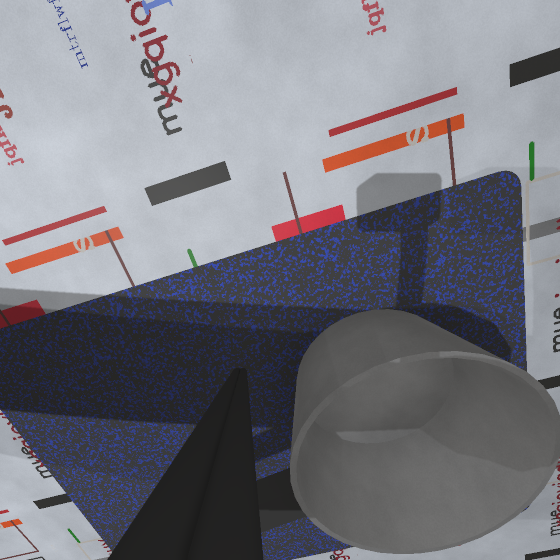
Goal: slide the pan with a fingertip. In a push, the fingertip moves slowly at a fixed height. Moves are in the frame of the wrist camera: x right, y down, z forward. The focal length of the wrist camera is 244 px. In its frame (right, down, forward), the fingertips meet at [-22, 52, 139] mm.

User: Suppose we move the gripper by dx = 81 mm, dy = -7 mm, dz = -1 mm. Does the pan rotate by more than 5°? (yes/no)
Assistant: yes

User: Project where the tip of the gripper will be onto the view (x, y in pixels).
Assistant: [384, 360]

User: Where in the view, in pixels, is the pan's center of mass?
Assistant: [378, 412]

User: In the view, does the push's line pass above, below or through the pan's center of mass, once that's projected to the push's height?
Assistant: Above it
